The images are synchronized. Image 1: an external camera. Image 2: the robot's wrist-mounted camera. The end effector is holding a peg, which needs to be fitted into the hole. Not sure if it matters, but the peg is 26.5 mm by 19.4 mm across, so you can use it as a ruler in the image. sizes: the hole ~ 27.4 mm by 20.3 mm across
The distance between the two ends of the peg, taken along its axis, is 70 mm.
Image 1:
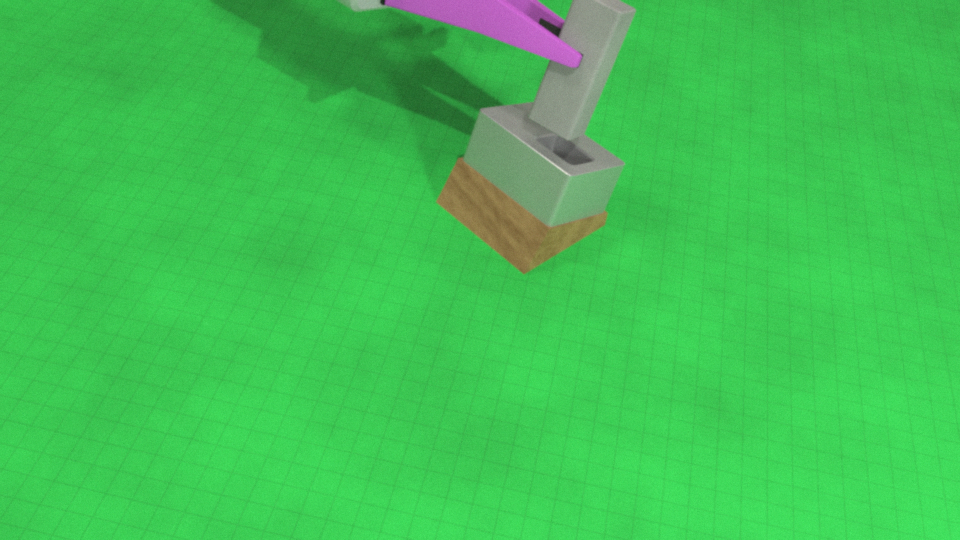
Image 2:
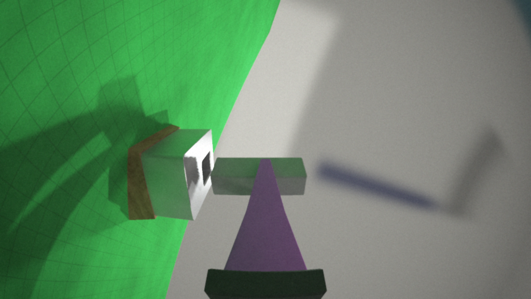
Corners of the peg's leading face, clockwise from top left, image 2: x=216, y=157, x=219, y=174, x=213, y=194, x=209, y=176
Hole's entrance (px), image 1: x=564, y=148
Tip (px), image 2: x=215, y=175
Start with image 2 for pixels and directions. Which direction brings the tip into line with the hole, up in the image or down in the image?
Up
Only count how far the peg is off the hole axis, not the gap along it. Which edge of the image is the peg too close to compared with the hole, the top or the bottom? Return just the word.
bottom
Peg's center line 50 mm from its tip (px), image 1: x=591, y=37
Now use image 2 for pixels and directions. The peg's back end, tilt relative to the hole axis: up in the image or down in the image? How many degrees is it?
Up, 1°
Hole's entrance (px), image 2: x=207, y=167
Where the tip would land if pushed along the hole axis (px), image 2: x=204, y=175
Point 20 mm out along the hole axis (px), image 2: x=230, y=168
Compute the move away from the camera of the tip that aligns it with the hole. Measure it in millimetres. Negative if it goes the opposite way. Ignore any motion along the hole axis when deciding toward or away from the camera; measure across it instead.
6
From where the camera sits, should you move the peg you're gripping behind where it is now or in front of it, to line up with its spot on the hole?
Behind
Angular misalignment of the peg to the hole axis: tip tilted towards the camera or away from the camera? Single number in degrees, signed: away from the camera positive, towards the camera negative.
1
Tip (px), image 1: x=555, y=126
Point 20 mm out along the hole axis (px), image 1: x=578, y=114
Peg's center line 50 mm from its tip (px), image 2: x=278, y=176
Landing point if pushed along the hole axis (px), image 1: x=549, y=141
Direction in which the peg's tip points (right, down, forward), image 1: [-0.32, 0.81, 0.50]
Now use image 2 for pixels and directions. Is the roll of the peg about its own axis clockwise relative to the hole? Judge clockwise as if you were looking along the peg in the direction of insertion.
No
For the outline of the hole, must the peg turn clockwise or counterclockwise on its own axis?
Clockwise
